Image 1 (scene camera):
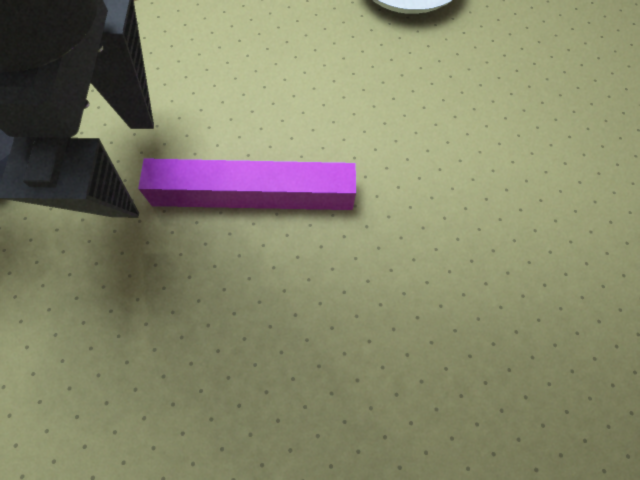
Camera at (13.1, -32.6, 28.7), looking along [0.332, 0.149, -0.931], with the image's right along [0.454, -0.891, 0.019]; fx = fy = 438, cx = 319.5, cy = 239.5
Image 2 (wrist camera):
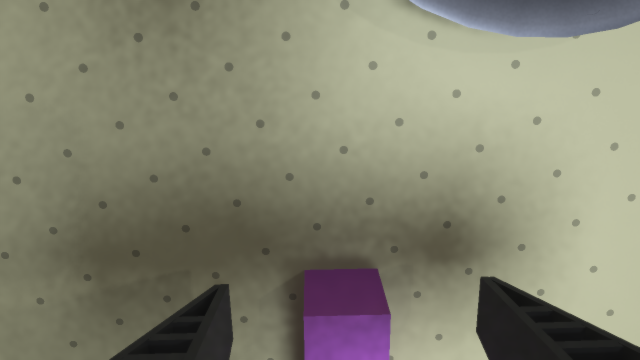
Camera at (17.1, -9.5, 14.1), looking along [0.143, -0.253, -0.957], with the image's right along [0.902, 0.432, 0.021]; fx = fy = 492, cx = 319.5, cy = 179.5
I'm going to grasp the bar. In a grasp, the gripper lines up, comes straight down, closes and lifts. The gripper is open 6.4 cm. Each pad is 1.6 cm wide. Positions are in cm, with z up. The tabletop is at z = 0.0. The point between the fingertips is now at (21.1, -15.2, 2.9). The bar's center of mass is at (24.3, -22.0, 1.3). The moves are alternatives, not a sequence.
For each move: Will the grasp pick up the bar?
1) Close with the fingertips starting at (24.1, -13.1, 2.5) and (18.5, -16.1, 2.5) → No.
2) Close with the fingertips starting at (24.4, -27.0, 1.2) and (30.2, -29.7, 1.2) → No.
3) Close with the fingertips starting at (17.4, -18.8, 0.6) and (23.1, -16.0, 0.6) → Yes.
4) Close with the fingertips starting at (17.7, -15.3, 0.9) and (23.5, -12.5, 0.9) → No.
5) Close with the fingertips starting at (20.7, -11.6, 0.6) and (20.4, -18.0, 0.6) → No.
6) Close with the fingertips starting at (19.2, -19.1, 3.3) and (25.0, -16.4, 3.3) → No.
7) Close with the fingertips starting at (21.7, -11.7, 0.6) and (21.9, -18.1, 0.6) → No.
